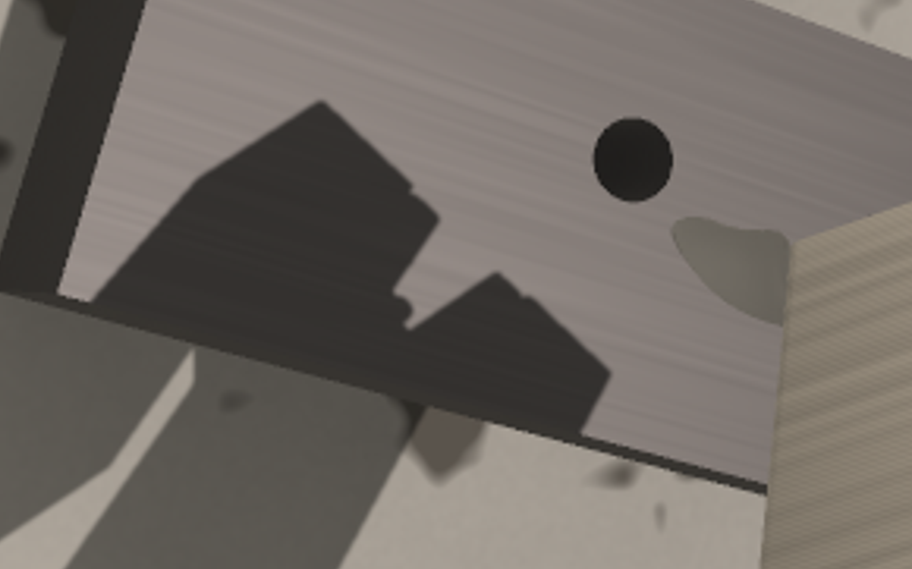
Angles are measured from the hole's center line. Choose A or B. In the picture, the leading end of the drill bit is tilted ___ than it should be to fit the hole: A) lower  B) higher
B
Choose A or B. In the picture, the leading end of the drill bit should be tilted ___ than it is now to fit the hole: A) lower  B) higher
A
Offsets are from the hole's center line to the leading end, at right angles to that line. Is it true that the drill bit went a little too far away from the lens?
No
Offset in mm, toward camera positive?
10 mm
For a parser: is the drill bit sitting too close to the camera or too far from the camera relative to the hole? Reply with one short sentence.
It is too close to the camera.
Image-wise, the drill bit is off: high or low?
Low
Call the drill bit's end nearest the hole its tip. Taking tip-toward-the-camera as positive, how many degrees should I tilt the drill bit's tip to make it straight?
-9 degrees
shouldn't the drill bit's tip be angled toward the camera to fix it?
no
